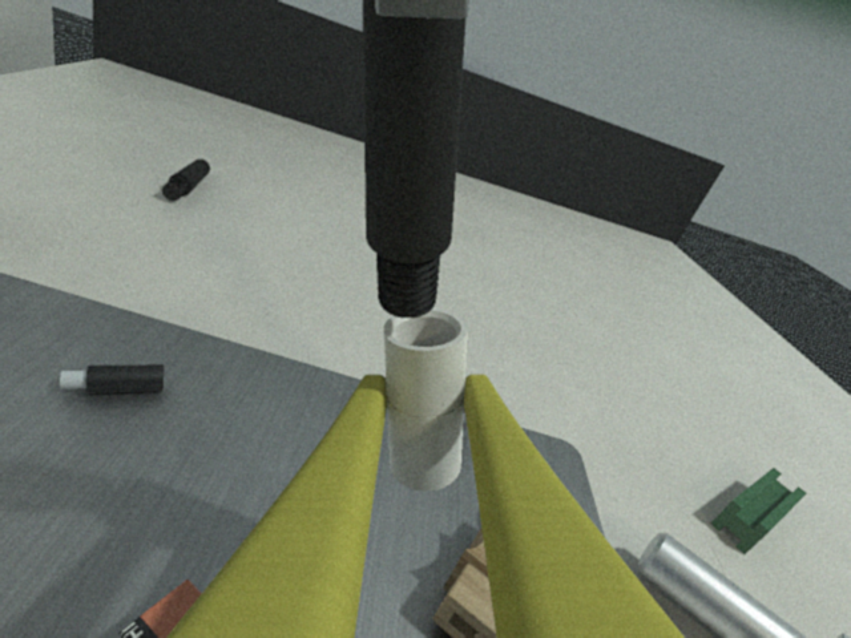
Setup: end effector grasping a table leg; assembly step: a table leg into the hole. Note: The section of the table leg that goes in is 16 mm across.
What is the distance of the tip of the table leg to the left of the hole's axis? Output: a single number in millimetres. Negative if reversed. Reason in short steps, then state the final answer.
Tip at x=407, y=298, hole at x=425, y=327
Gap along the axis ≈ 8.9 mm
Pushed straight in, it lands at x=407, y=327
Its miss has a component of 17.5 px to the left
Scale that way ≈ 3.65 px/mm
Offset = 17.5 / 3.65 = 4.8 mm
=> +4.8
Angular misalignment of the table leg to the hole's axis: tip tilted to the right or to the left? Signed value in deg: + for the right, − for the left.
-2
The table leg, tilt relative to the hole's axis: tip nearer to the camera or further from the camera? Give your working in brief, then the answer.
If it were straight, the table leg would be seen about 63° from end-on
It's seen about 46° from end-on
Its rear end leans 63 - 46 = 17° nearer to the camera, so its tip points further from the camera
=> further
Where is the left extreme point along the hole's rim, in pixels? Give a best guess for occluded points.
x=394, y=327
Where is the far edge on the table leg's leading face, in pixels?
x=407, y=280
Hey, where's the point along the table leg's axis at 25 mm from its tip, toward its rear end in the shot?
x=409, y=220
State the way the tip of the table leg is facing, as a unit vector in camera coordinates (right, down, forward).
[-0.04, 0.69, 0.72]
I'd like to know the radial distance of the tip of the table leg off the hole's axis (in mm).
4.8
